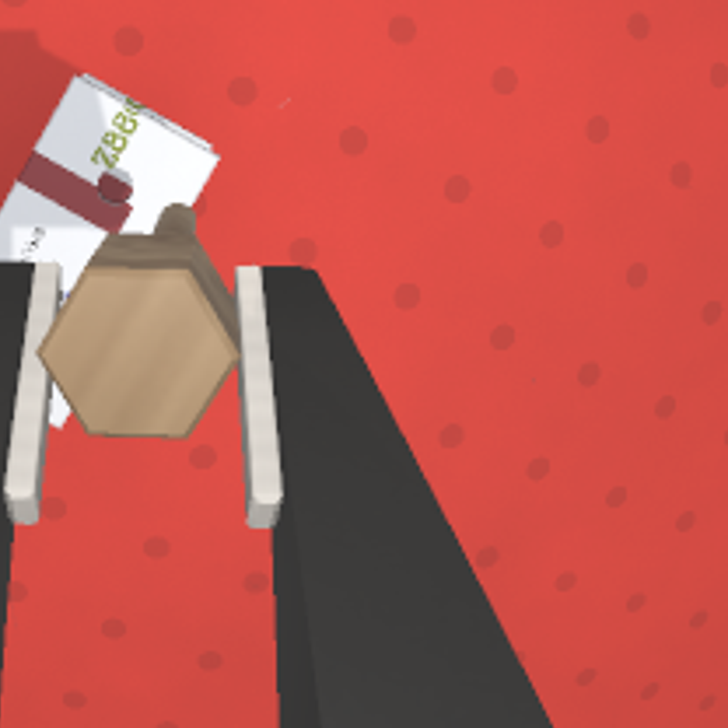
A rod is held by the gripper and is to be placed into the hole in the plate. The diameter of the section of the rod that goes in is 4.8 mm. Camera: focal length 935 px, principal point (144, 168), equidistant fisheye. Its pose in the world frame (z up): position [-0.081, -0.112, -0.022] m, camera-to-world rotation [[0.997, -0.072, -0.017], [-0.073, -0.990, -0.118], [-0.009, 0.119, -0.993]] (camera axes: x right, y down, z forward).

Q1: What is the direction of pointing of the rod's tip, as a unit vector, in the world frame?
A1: [0.08, -0.01, -1.00]
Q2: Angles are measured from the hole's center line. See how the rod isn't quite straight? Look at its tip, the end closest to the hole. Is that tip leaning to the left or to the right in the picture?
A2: Right
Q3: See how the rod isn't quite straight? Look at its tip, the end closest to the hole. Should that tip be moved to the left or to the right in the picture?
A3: Left
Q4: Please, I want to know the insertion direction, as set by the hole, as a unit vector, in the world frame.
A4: [0.00, 0.00, -1.00]
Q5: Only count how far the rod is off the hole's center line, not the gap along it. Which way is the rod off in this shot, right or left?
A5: It's off to the right.
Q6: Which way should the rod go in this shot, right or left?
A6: It should go left.
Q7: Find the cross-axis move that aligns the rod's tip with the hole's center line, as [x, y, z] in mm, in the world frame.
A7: [-9.0, 0.7, 0.0]
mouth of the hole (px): (115, 186)
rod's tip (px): (177, 221)
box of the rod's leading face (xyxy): [158, 202, 196, 240]
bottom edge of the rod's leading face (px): (177, 240)
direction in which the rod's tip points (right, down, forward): [0.09, -0.12, 0.99]
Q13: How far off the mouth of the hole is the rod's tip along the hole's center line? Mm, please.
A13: Unclear from nearly end-on: about 23 to 39 mm. A look from the side would settle it.
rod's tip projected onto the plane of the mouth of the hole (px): (172, 186)
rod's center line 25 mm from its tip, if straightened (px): (184, 266)
